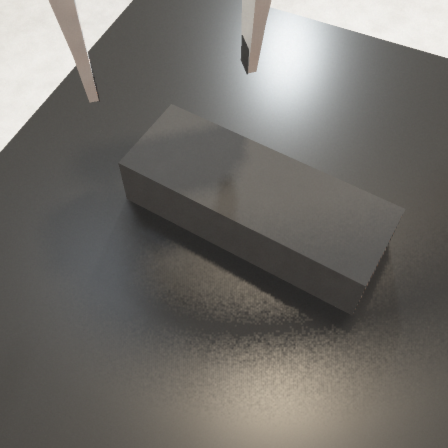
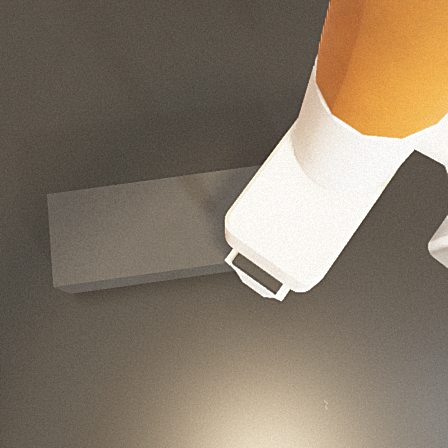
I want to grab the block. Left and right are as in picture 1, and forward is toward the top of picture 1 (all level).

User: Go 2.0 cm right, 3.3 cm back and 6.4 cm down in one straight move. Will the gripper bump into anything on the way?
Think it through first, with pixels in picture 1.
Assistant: Path of the gripper's tip: (172, 80) to (205, 186)
Height above the table: 7.8 cm to 1.4 cm
After 4.6 cm, a finger hits the block at (122, 158).
Answer: Yes
